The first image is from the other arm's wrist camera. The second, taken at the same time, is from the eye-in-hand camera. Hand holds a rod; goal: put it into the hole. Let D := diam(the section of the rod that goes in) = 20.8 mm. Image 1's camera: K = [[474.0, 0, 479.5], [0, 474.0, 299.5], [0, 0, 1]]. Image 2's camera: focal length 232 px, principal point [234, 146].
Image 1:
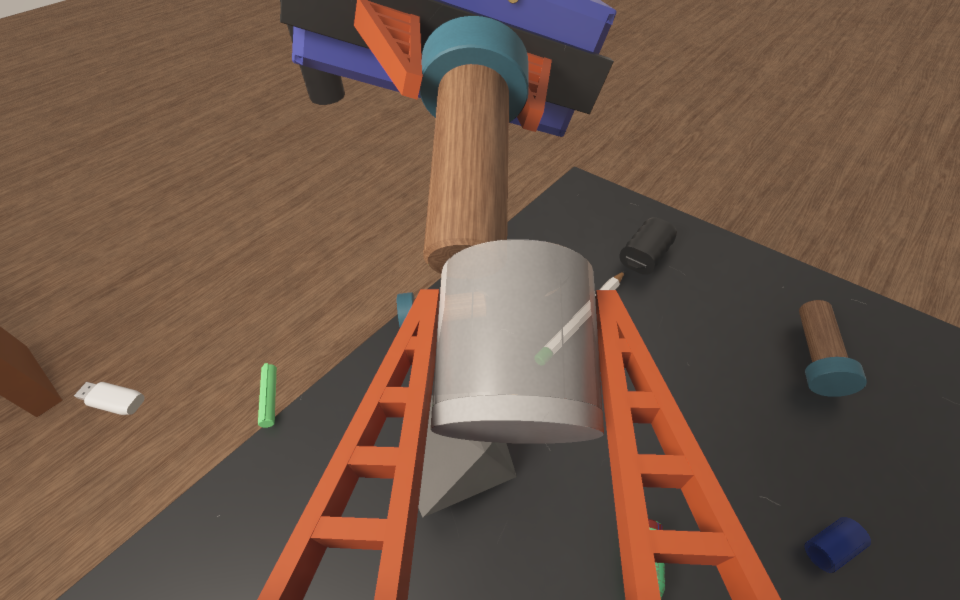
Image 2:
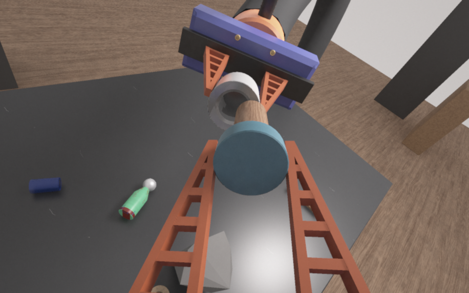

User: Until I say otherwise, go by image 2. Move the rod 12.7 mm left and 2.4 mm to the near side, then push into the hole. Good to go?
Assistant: Yes. It's already straight, so go ahead.
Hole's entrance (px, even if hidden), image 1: [516, 276]
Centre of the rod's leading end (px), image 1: [464, 263]
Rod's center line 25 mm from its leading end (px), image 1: [469, 180]
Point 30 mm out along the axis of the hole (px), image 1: [517, 176]
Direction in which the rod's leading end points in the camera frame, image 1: [-0.03, 0.92, -0.39]
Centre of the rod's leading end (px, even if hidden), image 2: [251, 114]
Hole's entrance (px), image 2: [233, 107]
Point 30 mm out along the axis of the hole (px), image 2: [229, 122]
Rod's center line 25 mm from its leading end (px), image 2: [250, 128]
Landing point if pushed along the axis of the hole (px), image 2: [251, 113]
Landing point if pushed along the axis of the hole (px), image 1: [464, 274]
